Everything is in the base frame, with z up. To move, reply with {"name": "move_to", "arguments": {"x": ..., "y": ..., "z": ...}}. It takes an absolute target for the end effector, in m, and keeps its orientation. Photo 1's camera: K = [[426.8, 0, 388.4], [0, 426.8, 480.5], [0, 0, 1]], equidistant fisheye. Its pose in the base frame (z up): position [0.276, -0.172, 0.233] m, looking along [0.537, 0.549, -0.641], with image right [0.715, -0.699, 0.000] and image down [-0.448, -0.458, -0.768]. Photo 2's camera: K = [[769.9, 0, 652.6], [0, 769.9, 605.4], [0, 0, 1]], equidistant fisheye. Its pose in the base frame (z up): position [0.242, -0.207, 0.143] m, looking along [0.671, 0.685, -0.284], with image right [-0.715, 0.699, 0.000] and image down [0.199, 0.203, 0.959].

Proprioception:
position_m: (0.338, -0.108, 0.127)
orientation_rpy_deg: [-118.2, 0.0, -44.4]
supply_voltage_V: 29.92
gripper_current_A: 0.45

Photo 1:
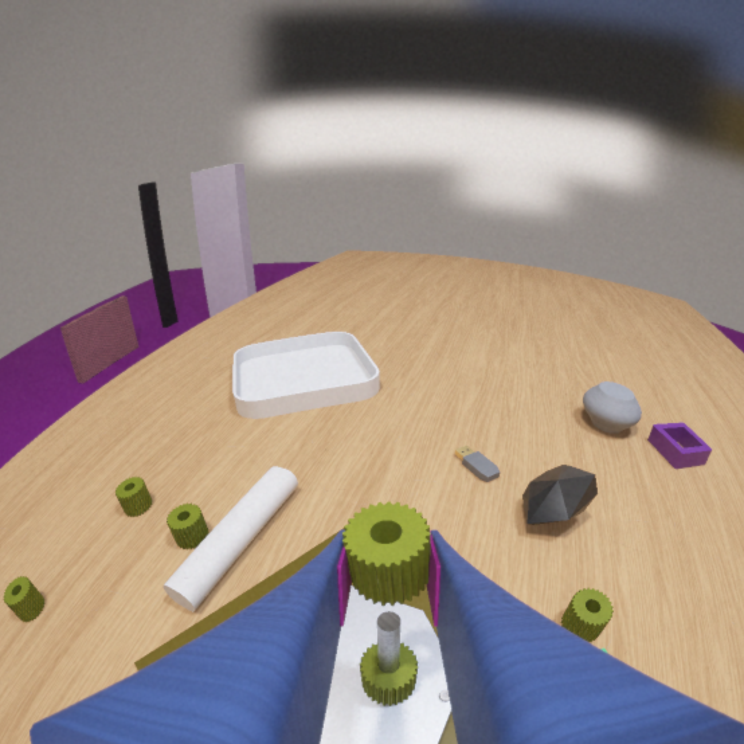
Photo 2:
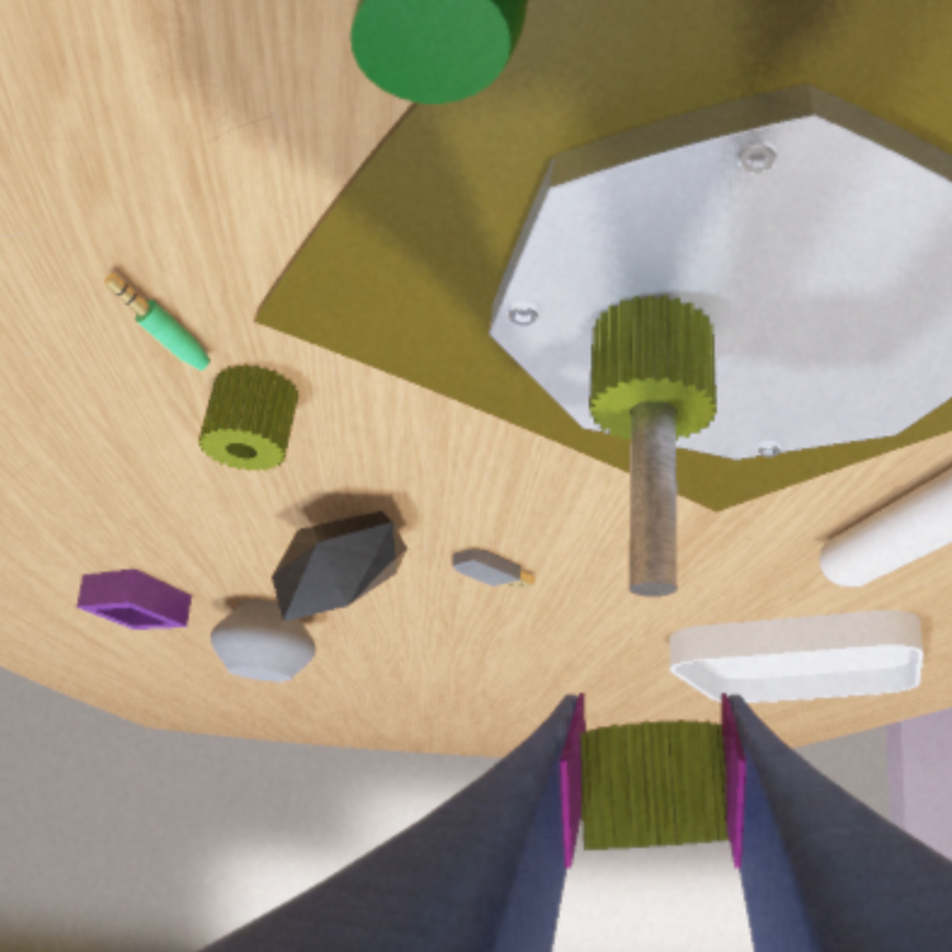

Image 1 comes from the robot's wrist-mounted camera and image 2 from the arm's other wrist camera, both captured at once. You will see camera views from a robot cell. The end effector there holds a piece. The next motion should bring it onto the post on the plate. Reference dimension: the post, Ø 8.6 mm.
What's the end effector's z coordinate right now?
0.127 m

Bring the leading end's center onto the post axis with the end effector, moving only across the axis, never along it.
{"name": "move_to", "arguments": {"x": 0.336, "y": -0.110, "z": 0.127}}
